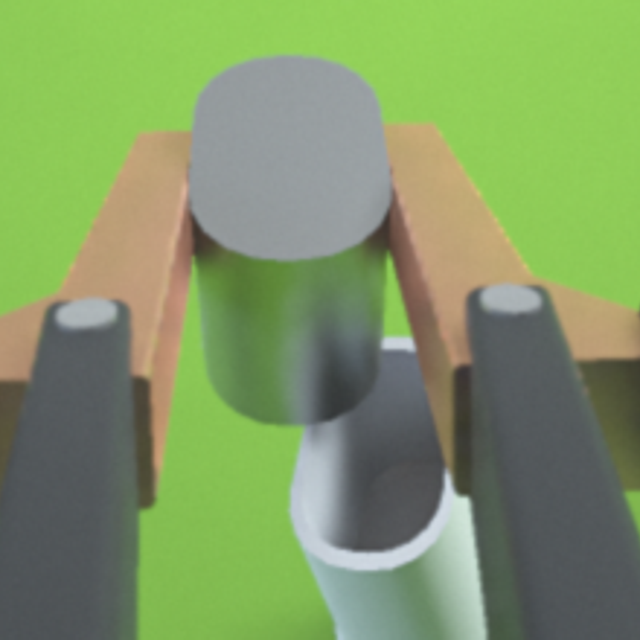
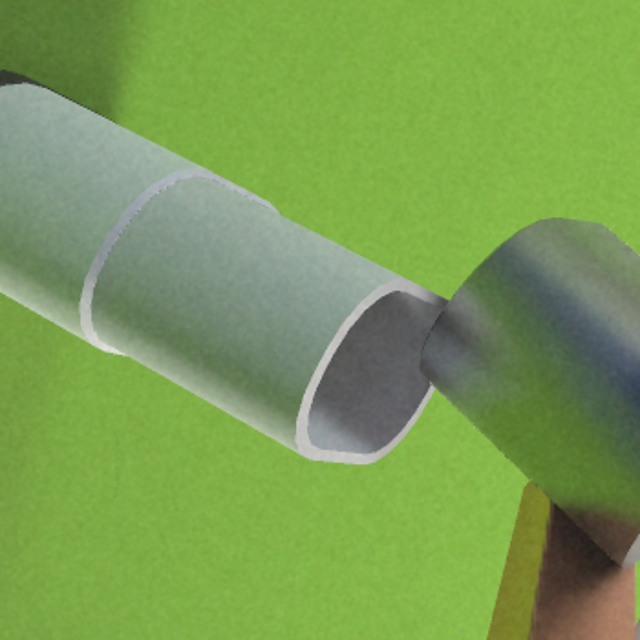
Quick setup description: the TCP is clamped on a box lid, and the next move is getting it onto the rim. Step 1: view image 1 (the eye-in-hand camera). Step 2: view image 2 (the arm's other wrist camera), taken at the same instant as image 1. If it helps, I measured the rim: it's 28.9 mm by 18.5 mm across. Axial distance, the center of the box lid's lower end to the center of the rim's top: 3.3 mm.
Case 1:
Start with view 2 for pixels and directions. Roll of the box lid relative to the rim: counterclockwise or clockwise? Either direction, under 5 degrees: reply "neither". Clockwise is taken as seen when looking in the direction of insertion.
Counterclockwise

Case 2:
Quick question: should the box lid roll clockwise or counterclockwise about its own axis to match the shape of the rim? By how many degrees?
14 degrees clockwise

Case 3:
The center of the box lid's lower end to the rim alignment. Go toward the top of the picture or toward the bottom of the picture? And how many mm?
13 mm down

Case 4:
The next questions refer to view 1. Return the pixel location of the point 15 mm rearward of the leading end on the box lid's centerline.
x=290, y=230

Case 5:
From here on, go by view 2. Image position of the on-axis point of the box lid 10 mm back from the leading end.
x=583, y=354

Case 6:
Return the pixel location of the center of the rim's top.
x=385, y=375

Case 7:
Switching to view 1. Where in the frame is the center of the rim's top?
x=378, y=442

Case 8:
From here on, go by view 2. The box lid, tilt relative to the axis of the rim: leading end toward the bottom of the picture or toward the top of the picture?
Up

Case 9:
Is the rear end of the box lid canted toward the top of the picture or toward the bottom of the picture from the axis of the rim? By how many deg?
15 degrees down

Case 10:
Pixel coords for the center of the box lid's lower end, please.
x=519, y=297

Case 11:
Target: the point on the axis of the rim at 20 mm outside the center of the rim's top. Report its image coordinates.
x=559, y=469

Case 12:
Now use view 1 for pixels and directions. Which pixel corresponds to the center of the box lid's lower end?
x=291, y=310

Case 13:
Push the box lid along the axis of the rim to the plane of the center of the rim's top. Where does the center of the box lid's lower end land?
x=298, y=327

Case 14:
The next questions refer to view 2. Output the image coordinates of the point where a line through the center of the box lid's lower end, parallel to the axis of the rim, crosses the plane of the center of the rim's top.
x=494, y=284

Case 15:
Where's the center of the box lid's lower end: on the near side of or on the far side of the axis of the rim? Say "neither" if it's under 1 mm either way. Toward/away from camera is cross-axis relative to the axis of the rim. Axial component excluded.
Far side

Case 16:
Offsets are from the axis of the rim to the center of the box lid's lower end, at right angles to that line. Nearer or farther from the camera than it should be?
farther

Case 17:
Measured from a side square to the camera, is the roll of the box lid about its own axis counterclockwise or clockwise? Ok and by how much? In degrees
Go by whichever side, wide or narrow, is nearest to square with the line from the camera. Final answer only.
17 degrees counterclockwise

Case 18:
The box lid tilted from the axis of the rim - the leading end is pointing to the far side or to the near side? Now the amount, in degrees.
0 degrees
